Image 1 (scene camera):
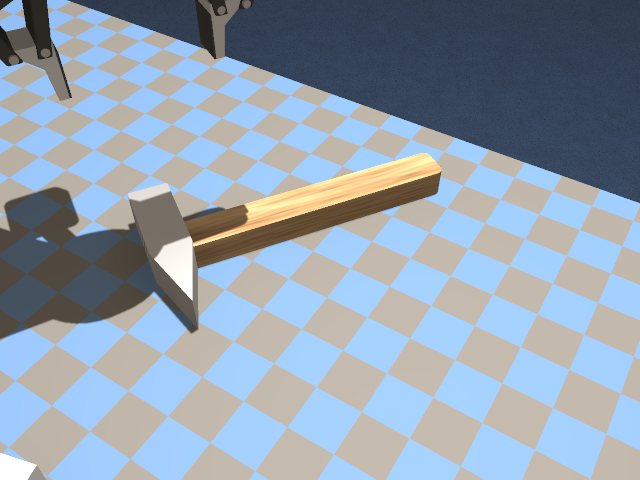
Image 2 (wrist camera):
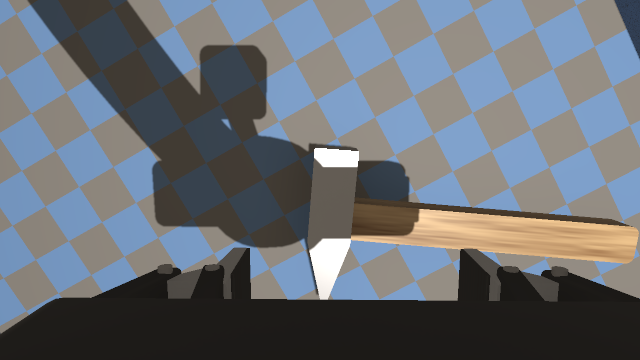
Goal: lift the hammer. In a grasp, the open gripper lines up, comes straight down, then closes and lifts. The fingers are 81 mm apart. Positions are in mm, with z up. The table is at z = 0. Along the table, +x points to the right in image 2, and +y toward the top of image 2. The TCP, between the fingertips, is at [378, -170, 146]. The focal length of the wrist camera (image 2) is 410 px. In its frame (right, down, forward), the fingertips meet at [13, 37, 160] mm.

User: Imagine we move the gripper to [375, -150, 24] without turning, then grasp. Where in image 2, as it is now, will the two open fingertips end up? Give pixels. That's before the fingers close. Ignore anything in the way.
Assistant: [278, 178] and [398, 178]

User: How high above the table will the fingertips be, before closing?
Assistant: 24 mm

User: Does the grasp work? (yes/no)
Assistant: yes

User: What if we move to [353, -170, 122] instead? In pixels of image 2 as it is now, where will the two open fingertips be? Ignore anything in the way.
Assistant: [204, 253] and [384, 254]

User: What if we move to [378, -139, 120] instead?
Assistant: [259, 185] and [443, 186]

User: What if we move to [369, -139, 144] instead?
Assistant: [225, 195] and [437, 196]

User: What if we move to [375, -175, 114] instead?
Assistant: [256, 259] and [429, 260]

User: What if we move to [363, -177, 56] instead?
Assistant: [253, 228] and [386, 229]

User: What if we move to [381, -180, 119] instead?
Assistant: [268, 272] and [445, 273]
